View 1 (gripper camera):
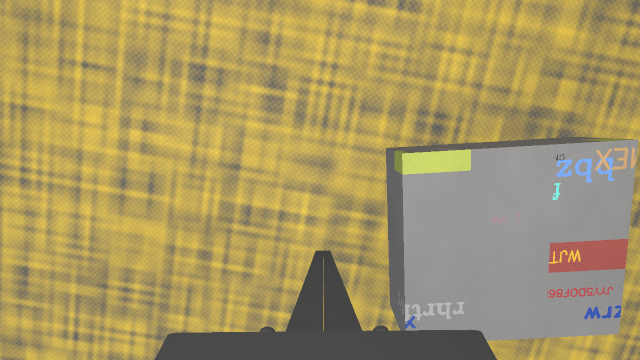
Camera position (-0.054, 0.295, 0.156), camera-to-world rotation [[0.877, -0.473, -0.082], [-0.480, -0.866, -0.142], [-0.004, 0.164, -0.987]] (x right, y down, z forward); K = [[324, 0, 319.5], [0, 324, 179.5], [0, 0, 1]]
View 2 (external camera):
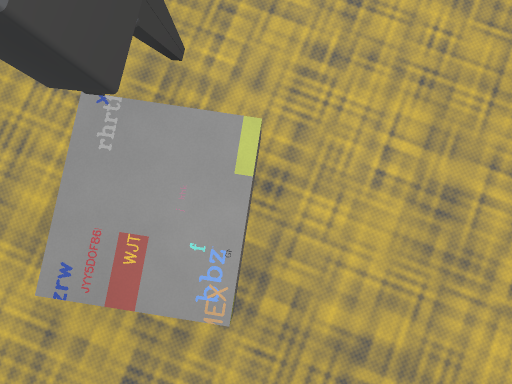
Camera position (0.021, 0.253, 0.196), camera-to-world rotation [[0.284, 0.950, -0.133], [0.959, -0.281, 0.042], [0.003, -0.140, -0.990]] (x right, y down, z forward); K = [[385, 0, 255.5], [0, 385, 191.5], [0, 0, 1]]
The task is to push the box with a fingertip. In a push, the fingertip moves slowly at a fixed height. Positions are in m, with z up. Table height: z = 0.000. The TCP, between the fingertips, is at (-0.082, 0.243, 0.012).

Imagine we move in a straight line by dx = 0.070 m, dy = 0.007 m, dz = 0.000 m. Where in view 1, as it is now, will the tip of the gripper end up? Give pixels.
(452, 171)

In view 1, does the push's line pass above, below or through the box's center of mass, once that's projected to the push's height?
Above it

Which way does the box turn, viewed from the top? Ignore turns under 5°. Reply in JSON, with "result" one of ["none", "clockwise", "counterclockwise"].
{"result": "clockwise"}
